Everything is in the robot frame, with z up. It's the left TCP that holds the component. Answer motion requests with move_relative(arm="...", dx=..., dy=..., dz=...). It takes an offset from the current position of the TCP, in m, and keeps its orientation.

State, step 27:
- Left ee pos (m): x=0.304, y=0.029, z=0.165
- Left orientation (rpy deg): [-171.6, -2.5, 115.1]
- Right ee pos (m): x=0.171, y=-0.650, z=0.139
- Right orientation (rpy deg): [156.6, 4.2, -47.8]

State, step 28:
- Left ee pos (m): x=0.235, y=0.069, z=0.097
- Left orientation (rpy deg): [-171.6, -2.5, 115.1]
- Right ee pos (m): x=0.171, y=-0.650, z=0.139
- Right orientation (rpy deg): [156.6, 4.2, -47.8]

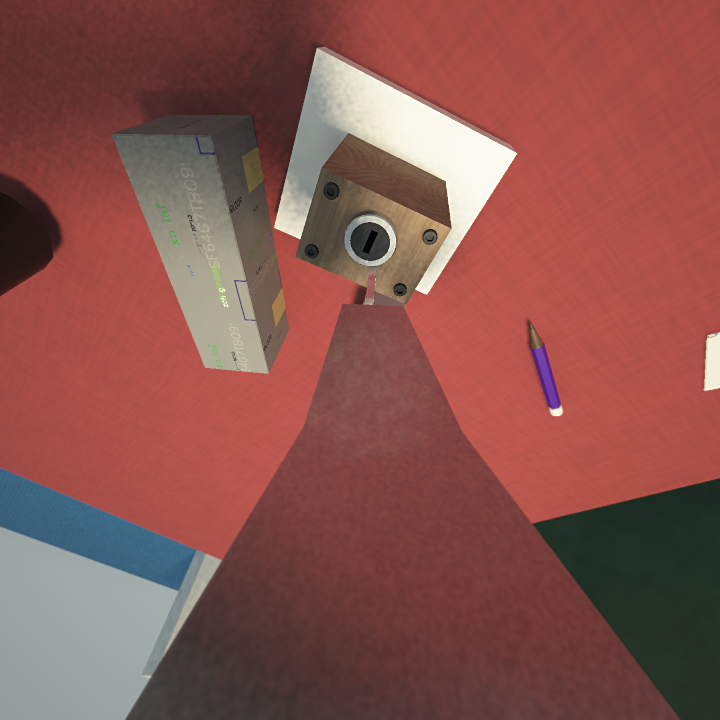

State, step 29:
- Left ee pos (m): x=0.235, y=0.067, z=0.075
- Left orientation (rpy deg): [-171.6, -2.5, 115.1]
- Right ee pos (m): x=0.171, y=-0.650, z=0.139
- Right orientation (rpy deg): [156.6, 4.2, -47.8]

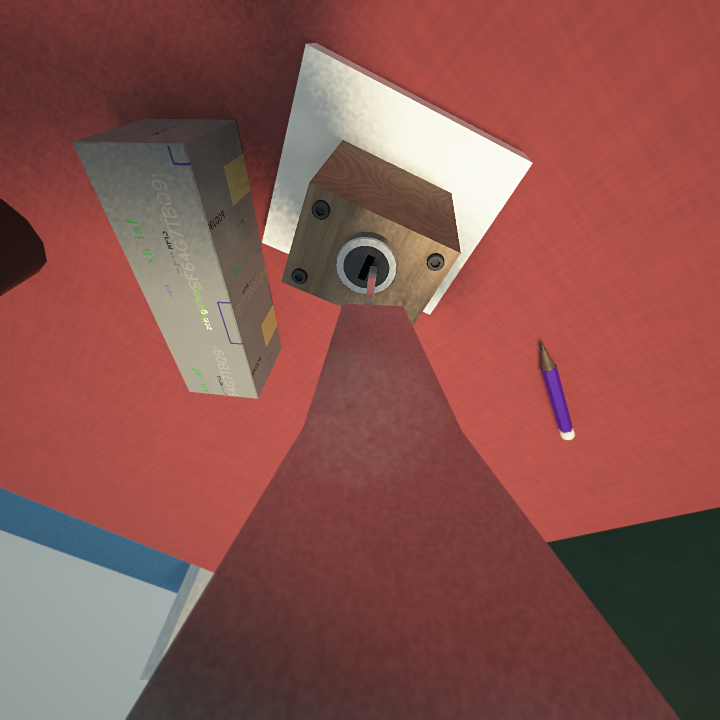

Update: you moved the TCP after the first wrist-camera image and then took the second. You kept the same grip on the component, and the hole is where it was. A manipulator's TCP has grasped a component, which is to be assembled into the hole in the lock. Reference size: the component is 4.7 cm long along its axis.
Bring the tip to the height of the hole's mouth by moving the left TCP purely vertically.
move_relative(arm="left", dx=0.000, dy=0.000, dz=0.000)
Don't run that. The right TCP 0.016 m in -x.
move_relative(arm="right", dx=-0.016, dy=0.000, dz=0.000)
